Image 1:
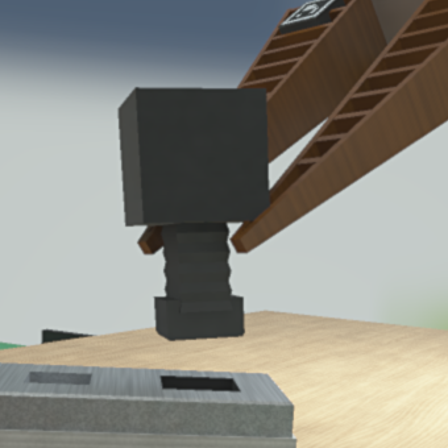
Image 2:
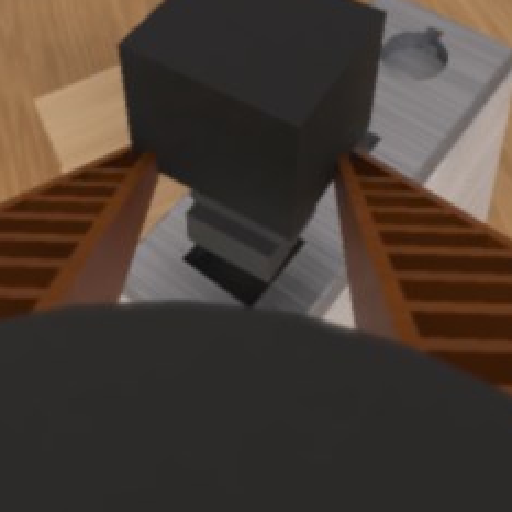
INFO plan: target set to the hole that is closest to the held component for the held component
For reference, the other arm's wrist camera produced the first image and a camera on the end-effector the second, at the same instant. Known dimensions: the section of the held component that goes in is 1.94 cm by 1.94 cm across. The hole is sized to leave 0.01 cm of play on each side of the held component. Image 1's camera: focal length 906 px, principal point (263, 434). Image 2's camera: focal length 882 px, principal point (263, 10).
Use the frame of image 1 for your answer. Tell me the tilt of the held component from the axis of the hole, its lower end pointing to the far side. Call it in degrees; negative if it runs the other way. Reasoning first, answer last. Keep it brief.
If it were straight, the held component would be seen about 83° from end-on
It's seen about 84° from end-on
Its upper end leans 84 - 83 = 1° to the far side, so its lower end points to the near side
Final answer: -1
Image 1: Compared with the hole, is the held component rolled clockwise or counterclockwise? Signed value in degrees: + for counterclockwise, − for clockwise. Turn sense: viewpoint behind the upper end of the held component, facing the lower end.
7
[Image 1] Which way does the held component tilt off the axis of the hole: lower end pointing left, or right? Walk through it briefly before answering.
Lower end at (199, 335)
50 mm back along its center line: (189, 132)
If it were straight, that would be at (209, 132)
The difference has a component of 19.5 px left
At about 4.08 px/mm, that's 19.5 / 4.08 = 4.8 mm
Its upper end leans asin(4.8 / 50) = 6° that way, so its lower end points right
Final answer: right
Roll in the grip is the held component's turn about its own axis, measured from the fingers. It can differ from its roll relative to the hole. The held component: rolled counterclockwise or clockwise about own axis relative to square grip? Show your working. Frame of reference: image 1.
Across its lower end, its midline runs from (163, 337) to (233, 333)
Square in the fingers, that would run from (171, 339) to (225, 332)
So it's rolled about 29° clockwise
Final answer: clockwise
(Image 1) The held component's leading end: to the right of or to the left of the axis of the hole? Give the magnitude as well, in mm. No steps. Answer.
0.6 mm left
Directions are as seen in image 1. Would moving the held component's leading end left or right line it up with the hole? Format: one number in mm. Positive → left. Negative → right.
-0.6
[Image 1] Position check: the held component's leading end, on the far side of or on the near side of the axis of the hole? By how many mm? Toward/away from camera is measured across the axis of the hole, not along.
3.2 mm to the far side
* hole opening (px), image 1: (199, 383)
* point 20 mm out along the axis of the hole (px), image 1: (203, 305)
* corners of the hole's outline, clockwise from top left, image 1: (159, 375), (233, 378), (241, 392), (162, 389)
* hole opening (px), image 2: (244, 250)
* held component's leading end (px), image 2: (252, 228)
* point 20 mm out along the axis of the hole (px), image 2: (236, 200)
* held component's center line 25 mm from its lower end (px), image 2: (253, 152)
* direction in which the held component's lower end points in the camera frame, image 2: [-0.02, 0.74, 0.67]
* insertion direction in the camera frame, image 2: [0.07, 0.71, 0.71]
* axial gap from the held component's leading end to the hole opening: 11.9 mm
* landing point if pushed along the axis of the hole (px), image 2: (256, 257)
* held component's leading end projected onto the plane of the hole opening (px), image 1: (197, 381)
